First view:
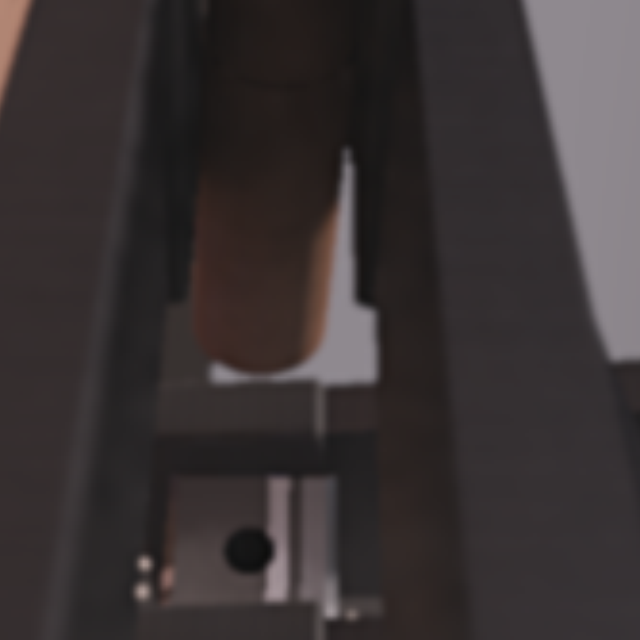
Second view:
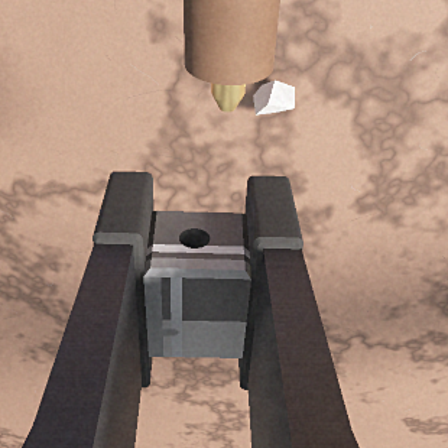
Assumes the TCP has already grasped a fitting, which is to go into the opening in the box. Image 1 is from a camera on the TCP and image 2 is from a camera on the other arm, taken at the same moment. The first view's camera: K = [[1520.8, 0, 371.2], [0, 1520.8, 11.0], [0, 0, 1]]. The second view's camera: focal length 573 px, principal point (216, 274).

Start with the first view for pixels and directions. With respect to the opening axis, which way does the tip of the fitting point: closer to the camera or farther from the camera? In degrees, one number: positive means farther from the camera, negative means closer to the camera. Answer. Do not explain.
1

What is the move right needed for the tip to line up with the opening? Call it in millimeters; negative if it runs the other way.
-0.2

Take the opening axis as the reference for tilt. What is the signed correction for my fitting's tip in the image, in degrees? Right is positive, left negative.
2°

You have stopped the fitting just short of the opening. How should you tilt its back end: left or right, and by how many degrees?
Left, 2°

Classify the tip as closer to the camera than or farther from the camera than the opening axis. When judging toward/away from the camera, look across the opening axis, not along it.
farther
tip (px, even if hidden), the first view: (257, 365)
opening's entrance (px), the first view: (249, 550)
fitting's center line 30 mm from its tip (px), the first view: (280, 39)
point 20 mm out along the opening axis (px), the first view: (253, 386)
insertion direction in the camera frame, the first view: [-0.06, 0.77, 0.64]
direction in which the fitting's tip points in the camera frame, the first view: [-0.09, 0.76, 0.65]
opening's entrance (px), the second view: (194, 238)
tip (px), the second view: (227, 108)
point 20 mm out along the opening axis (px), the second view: (197, 89)
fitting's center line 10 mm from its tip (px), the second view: (231, 10)
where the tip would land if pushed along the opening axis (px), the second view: (219, 239)
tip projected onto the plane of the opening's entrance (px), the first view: (253, 512)
